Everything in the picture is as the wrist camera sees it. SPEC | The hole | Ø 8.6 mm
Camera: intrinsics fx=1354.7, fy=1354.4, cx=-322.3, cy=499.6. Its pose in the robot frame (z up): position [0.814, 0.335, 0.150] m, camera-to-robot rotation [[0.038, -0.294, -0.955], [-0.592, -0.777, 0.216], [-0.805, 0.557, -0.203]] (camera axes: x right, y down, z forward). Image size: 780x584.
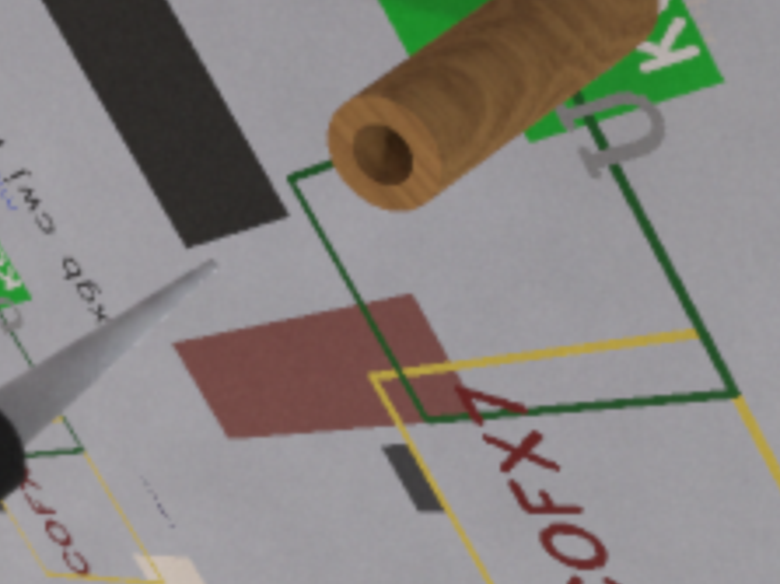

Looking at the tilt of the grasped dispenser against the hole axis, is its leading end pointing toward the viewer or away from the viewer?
away
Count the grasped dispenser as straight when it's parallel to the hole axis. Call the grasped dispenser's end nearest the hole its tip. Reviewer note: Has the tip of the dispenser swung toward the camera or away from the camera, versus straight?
The tip has swung 5° away from the camera.
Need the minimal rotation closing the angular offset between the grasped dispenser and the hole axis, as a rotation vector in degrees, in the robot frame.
[-2, -5, 0]
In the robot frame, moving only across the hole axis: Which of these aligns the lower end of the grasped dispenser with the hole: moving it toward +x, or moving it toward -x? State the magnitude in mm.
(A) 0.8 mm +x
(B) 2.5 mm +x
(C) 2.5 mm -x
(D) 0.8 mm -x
C
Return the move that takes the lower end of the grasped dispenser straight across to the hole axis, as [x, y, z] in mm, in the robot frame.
[-2.5, -0.9, 0.0]
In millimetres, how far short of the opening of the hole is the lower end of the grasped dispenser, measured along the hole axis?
29.6 mm
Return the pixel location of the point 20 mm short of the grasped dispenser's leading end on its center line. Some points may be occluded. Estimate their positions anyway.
[96, 352]
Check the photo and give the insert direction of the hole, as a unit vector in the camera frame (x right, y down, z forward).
[0.81, -0.56, 0.20]
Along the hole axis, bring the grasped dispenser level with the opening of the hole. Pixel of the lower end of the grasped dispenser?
[387, 138]
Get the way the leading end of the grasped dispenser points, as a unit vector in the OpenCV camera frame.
[0.78, -0.55, 0.30]
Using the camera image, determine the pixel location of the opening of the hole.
[382, 154]
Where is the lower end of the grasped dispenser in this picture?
[212, 264]
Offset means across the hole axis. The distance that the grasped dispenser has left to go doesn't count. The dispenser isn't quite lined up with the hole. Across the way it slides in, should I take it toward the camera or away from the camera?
away
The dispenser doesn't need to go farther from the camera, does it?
Yes, it does.
